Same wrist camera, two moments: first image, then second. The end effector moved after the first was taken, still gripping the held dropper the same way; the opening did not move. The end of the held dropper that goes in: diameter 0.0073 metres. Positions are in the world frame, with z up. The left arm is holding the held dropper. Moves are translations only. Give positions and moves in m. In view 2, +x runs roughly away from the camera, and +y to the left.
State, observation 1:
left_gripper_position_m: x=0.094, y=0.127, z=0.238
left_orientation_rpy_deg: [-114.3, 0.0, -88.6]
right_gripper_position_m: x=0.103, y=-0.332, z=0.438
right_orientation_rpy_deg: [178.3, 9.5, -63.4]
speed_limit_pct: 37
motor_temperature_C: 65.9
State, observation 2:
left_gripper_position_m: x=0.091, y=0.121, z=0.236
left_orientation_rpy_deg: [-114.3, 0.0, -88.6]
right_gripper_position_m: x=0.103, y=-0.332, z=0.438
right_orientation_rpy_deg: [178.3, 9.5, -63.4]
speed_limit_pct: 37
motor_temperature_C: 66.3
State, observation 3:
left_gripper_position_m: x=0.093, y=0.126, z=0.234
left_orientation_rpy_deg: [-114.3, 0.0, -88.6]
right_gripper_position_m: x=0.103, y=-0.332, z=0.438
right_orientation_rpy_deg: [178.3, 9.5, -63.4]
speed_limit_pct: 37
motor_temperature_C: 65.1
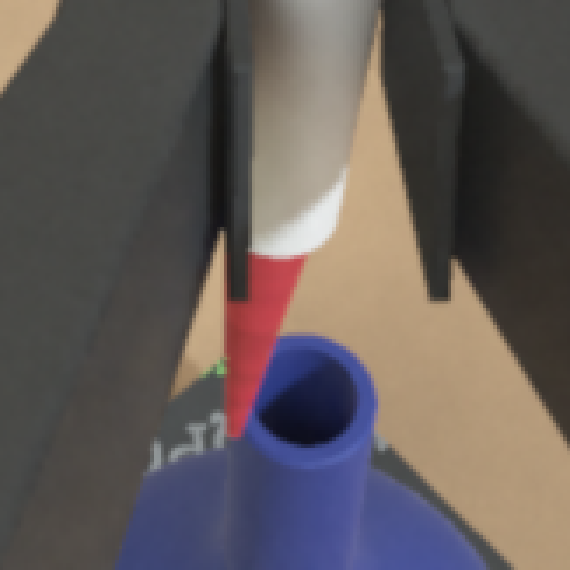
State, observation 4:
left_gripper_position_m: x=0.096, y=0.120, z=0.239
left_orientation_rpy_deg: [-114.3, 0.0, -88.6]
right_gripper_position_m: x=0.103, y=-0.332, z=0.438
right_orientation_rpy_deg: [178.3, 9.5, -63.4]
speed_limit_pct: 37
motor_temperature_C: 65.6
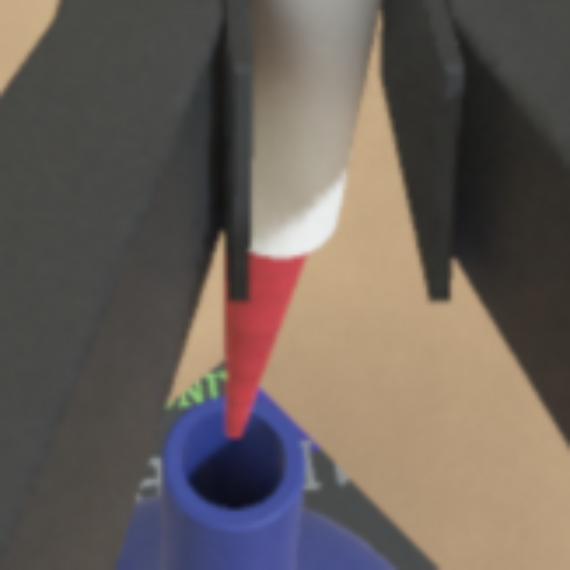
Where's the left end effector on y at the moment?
0.120
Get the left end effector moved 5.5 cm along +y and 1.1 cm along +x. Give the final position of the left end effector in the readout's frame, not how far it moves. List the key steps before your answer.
Now at x=0.096, y=0.120, z=0.239
Move by x=0.011, y=0.055, z=0.000
x: 0.096 + 0.011 = 0.107
y: 0.120 + 0.055 = 0.175
z: 0.239 + 0.000 = 0.239
So: x=0.107, y=0.175, z=0.239
